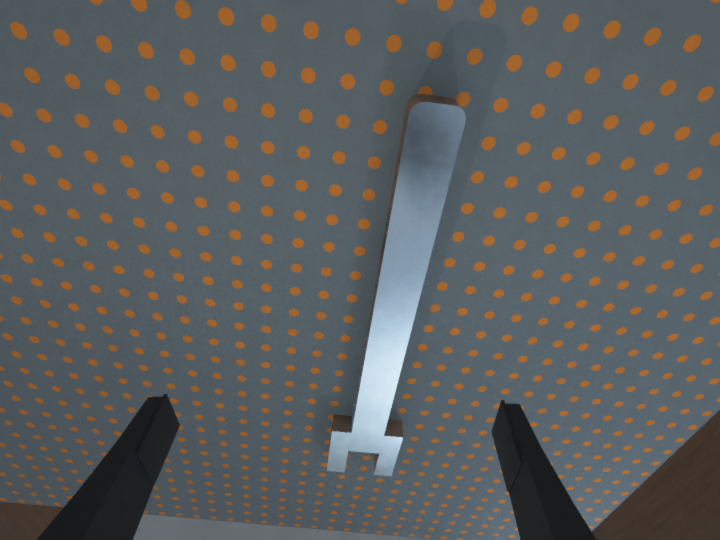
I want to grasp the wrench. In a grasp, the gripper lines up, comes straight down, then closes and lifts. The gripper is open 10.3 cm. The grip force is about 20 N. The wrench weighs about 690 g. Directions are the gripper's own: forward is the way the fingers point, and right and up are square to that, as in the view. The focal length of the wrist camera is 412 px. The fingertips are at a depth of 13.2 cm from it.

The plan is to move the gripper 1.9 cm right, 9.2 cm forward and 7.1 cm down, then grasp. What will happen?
It's held firmly, and lifts cleanly.

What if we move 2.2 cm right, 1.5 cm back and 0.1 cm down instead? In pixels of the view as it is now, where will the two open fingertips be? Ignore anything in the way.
(229, 456) and (584, 463)

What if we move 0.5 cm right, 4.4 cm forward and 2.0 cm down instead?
(237, 352) and (474, 356)
